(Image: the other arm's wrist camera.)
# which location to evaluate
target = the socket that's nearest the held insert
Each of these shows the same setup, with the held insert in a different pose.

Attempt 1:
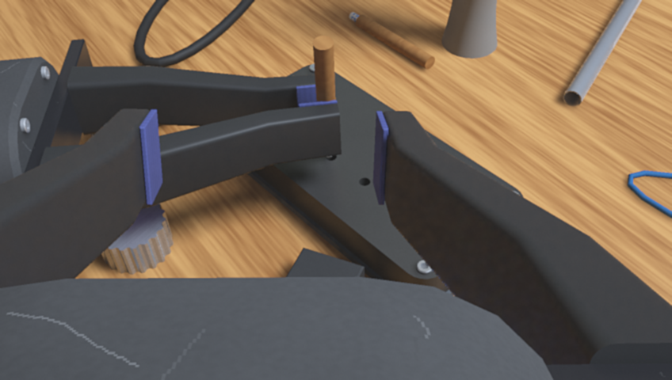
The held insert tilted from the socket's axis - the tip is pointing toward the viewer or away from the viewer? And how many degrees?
Away, 8.3 deg

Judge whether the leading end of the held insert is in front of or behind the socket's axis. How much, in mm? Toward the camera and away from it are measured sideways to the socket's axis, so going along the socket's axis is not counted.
0 mm

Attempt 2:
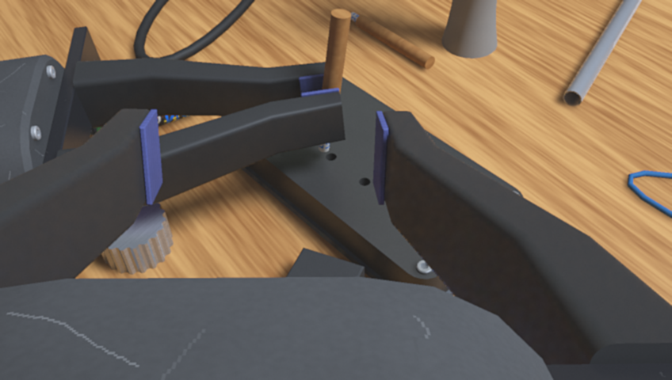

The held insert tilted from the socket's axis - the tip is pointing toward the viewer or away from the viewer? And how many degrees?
Toward, 4.8 deg

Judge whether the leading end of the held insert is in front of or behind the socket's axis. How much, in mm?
0 mm

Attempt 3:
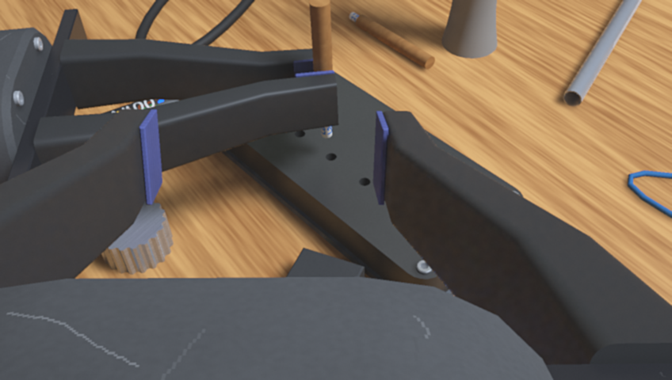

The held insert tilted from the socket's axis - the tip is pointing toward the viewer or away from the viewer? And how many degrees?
Toward, 0.3 deg

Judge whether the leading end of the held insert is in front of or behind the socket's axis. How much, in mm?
Behind, 2 mm

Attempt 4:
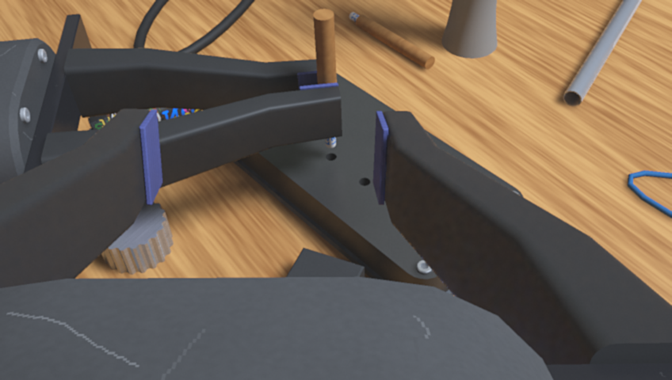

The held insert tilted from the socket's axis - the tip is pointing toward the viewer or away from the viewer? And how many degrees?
0.0 deg

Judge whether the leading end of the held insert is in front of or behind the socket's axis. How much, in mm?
0 mm

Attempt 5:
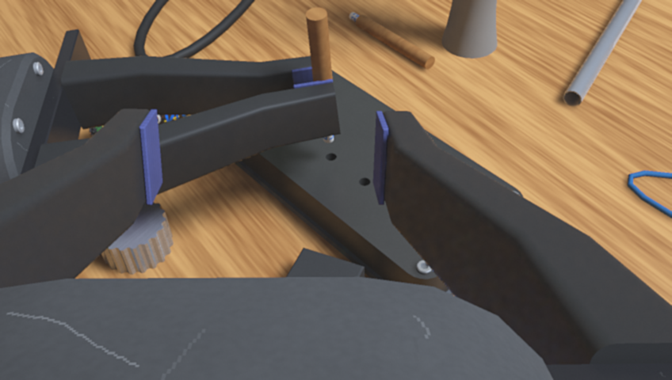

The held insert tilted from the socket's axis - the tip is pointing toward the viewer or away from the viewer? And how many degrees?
Away, 4.2 deg

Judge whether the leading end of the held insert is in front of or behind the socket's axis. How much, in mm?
In front, 1 mm

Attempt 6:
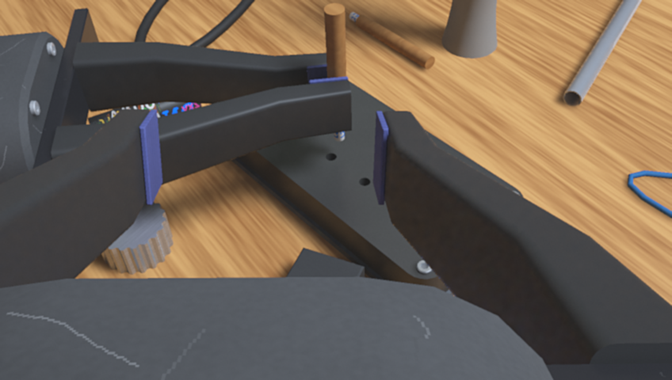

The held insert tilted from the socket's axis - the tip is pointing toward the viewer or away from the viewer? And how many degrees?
Away, 1.7 deg

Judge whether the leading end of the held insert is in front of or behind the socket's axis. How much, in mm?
Behind, 2 mm

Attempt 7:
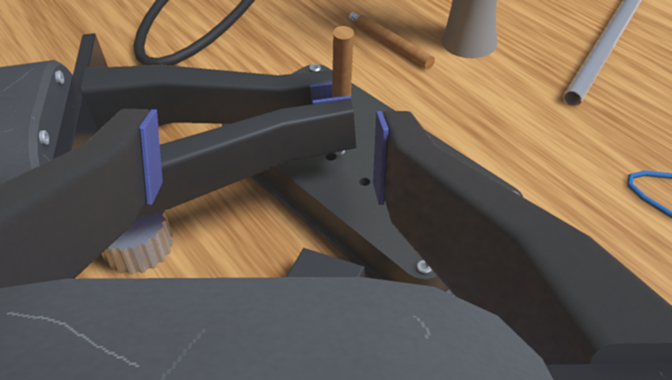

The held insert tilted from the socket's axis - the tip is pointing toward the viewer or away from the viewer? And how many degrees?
Away, 5.0 deg

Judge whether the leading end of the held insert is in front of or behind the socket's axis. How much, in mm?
0 mm

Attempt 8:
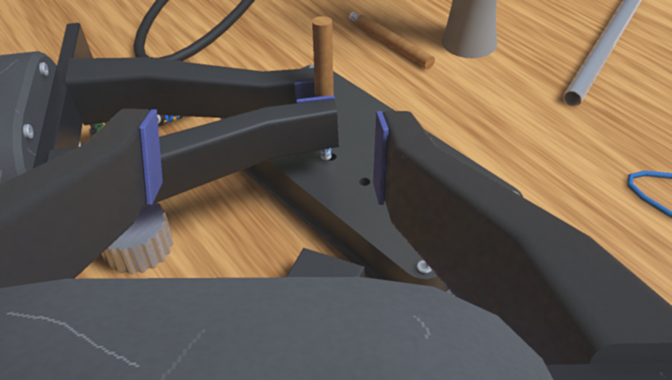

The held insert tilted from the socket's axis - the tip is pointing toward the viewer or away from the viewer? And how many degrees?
Toward, 6.0 deg

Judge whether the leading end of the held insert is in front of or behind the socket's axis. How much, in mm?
In front, 1 mm
